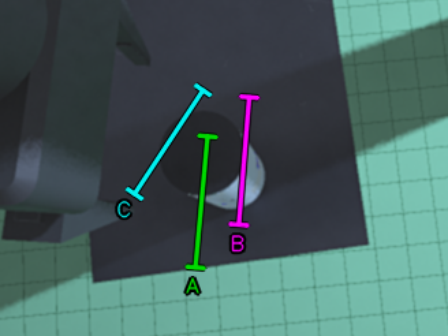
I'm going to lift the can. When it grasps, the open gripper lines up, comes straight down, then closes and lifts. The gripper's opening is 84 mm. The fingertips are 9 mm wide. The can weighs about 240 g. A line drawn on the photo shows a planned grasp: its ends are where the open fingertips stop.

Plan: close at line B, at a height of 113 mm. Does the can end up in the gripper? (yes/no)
no
